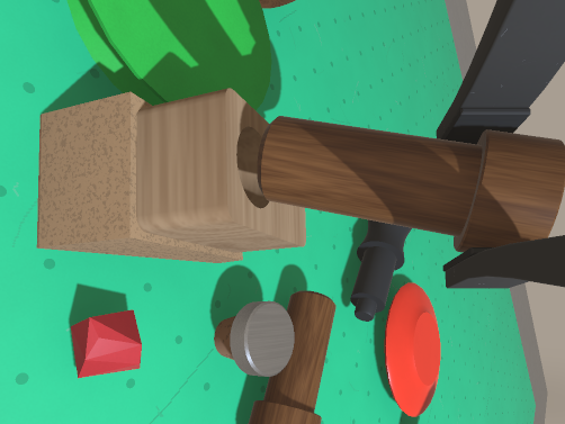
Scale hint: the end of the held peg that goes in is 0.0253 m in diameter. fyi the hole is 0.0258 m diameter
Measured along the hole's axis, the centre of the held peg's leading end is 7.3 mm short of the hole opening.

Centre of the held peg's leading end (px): (270, 158)
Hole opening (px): (256, 168)
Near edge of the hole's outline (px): (238, 171)
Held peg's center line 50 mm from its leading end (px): (437, 186)
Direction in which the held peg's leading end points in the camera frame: [-0.96, -0.21, 0.20]
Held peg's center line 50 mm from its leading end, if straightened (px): (441, 130)
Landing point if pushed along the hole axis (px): (248, 162)
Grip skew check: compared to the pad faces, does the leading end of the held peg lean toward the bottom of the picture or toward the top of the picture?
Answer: Up
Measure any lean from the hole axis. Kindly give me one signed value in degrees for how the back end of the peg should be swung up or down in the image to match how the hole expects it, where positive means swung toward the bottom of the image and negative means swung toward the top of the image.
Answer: -17.4°
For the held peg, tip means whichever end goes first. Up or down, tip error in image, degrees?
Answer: Up 17.4°
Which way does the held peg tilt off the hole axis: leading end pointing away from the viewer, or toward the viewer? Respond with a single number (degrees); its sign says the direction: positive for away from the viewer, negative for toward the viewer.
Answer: -3.0
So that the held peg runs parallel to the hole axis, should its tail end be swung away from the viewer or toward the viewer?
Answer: Toward
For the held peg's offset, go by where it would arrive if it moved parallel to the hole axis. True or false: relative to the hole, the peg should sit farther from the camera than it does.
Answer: True
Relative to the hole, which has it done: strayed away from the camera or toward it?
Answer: toward
